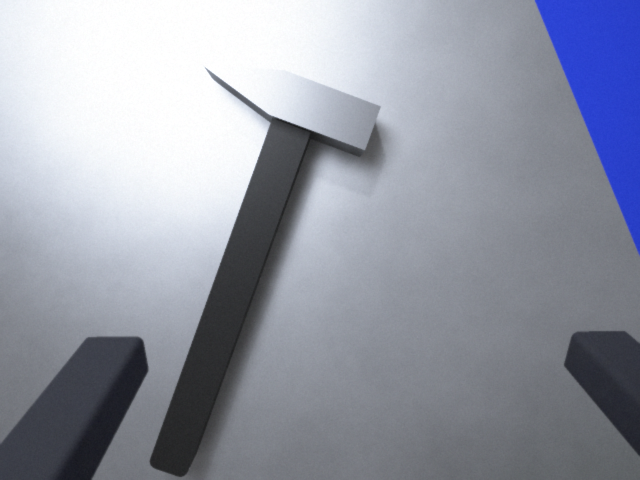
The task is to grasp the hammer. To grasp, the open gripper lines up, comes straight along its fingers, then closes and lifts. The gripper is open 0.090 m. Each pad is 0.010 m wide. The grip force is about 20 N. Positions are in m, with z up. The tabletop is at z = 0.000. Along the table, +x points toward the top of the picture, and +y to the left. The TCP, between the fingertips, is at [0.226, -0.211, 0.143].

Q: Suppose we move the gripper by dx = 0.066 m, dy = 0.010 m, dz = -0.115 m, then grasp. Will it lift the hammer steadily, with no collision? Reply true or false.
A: false

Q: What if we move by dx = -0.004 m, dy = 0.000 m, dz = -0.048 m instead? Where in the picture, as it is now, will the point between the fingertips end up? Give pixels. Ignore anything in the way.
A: [342, 316]

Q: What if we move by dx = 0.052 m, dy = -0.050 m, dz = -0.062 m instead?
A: [480, 152]

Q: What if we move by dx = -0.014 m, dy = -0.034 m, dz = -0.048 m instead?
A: [445, 346]

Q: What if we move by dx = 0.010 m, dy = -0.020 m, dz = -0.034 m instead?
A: [412, 279]

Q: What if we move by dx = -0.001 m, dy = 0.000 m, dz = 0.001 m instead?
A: [358, 354]

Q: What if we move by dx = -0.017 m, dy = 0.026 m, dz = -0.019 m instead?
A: [250, 390]

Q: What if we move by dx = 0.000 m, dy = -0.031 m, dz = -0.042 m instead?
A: [442, 308]
